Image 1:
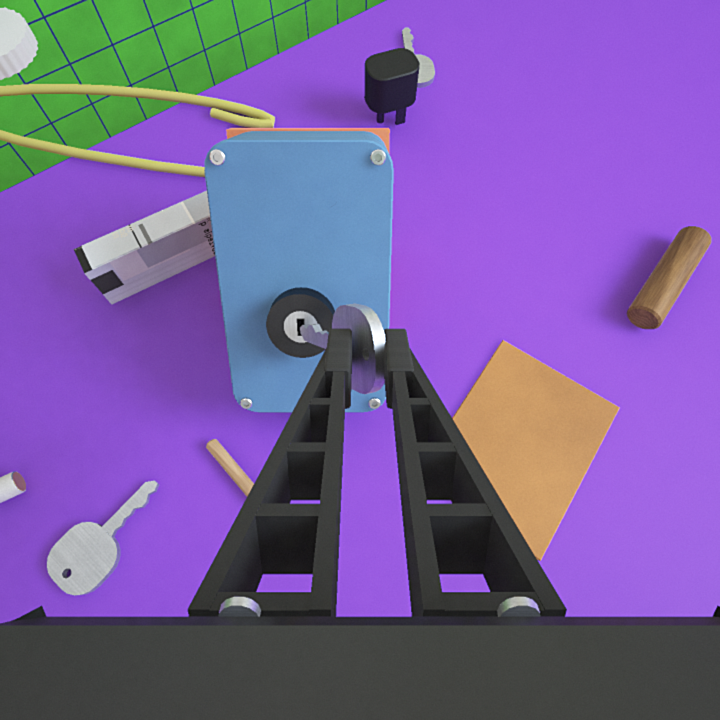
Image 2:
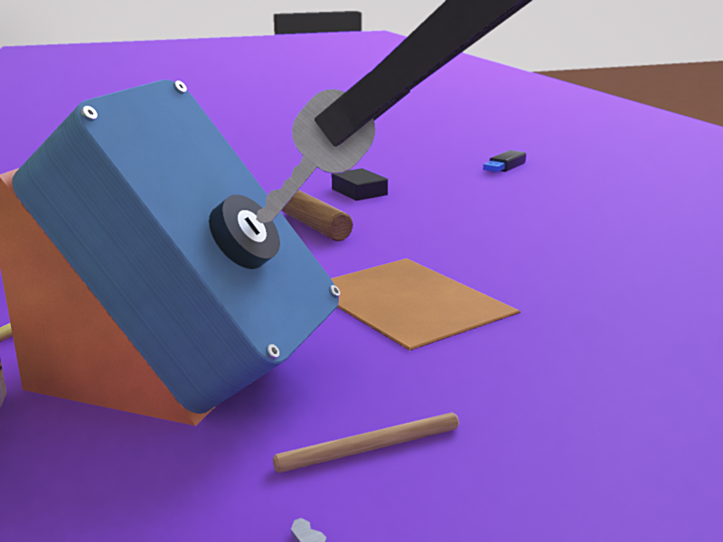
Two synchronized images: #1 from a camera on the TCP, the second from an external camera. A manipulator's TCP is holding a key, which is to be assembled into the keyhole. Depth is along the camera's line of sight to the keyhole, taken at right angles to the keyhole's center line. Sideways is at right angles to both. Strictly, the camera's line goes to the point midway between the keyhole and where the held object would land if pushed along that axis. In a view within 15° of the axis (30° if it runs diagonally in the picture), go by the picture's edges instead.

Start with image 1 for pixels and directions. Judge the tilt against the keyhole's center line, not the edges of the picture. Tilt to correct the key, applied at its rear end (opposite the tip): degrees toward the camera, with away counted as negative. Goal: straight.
-22°
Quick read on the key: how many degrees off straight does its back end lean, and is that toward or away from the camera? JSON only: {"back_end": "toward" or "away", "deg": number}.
{"back_end": "toward", "deg": 22}
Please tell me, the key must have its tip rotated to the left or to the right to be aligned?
To the right.
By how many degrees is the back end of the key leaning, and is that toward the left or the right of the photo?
25°, toward the right.
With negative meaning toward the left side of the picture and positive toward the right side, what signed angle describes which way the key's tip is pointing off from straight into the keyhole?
-25°
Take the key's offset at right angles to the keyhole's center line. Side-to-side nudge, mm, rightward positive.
-1.2 mm
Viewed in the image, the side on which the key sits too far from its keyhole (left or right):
Right
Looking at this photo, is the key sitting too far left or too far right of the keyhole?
It's sitting too far right.
